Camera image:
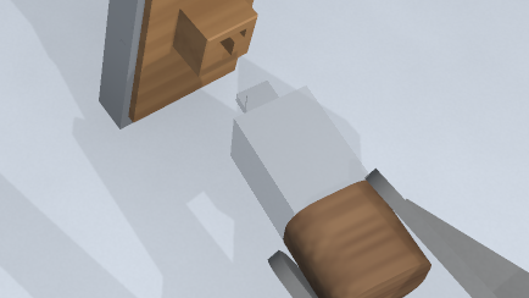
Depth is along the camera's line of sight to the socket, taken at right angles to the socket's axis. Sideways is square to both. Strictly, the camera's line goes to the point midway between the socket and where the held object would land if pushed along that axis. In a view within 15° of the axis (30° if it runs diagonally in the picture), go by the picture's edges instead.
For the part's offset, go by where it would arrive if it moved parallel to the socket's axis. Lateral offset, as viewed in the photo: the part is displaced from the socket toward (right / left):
Left

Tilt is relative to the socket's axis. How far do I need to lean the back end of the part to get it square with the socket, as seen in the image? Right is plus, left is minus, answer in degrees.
7°

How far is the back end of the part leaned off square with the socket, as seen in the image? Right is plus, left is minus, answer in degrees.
-7°

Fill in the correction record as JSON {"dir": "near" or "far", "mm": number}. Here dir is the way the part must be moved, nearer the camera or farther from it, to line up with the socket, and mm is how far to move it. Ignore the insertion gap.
{"dir": "near", "mm": 1.1}

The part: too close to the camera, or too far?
Too far

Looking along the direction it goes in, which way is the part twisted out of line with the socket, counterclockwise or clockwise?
It's twisted 8° counterclockwise out of line.

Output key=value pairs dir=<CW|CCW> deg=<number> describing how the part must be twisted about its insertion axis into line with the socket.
dir=CW deg=8
